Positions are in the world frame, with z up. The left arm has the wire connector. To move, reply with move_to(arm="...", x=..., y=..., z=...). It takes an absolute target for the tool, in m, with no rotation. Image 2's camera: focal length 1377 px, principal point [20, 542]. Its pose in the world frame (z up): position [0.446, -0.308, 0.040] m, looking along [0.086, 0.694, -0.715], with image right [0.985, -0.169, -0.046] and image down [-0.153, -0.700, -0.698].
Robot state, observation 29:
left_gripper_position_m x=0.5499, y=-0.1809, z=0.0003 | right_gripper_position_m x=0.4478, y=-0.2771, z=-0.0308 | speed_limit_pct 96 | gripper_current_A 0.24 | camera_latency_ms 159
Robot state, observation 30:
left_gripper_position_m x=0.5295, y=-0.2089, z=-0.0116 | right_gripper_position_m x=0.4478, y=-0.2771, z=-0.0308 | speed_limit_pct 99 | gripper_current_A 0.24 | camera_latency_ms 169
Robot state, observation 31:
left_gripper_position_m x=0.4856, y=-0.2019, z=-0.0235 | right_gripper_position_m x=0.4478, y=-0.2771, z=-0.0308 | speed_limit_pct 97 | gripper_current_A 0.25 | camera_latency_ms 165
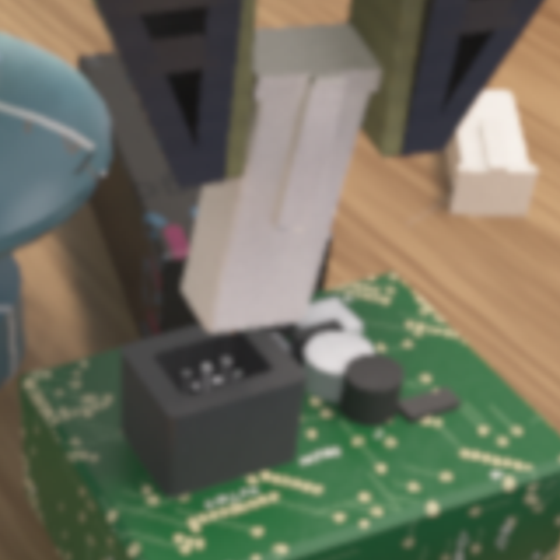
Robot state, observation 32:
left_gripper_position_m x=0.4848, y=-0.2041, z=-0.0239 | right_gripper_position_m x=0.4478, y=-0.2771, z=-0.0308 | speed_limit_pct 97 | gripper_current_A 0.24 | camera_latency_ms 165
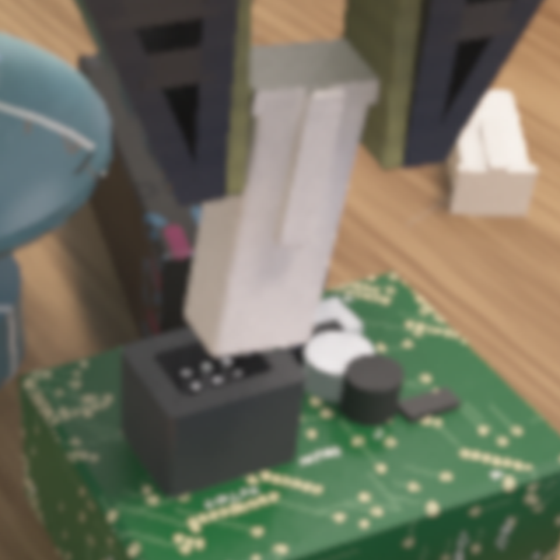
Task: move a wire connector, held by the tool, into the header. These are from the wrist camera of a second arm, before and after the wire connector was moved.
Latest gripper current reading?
0.24 A
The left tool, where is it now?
x=0.4848, y=-0.2041, z=-0.0239
